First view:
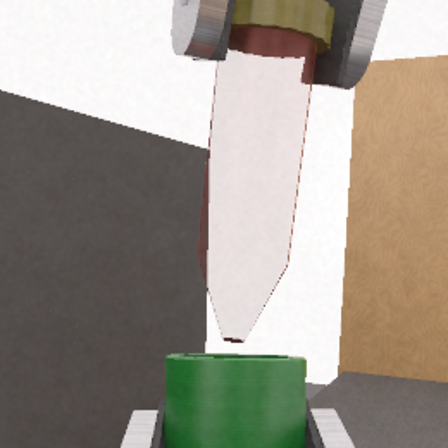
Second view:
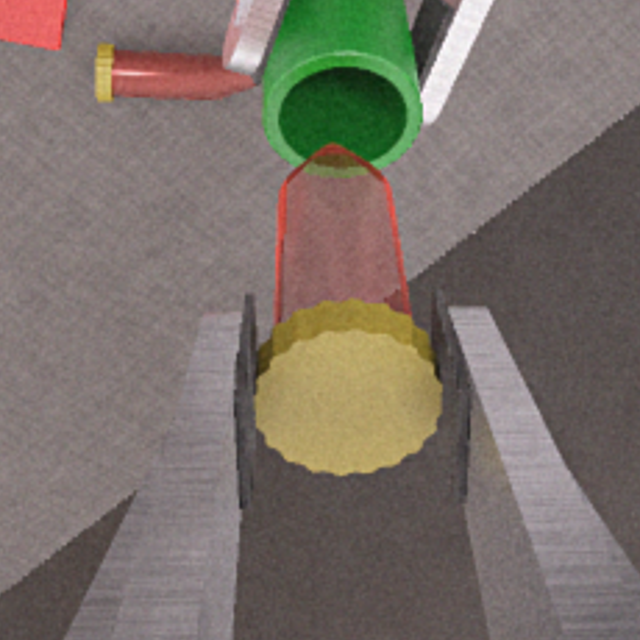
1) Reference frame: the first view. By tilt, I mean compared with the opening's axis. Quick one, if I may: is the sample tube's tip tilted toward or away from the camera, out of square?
Away
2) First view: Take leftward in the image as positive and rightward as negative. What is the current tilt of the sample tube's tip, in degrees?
6°
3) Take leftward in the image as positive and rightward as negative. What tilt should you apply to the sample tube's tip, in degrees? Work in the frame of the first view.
-6°
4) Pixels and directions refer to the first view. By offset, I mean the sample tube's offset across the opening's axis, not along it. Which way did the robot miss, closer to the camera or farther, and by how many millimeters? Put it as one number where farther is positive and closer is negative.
+6.0 mm
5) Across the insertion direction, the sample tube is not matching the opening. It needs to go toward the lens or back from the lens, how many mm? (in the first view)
Toward the lens, 6.0 mm.
